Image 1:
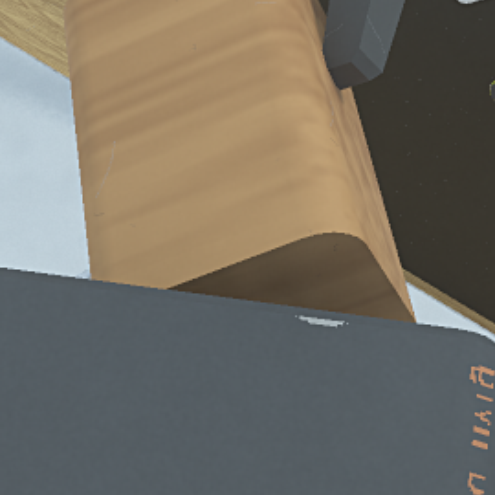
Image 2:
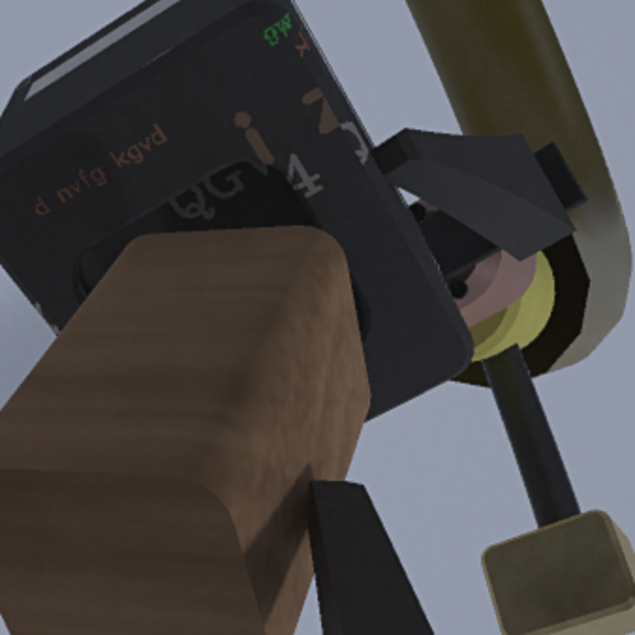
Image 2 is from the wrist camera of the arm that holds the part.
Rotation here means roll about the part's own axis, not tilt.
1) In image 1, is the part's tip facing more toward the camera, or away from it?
Toward

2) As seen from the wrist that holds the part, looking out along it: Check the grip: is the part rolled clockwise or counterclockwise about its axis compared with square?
Counterclockwise

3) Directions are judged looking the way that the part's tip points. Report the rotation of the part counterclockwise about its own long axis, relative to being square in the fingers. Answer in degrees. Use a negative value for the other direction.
+18.4

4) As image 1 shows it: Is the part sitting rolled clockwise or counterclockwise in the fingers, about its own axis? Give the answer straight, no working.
Clockwise
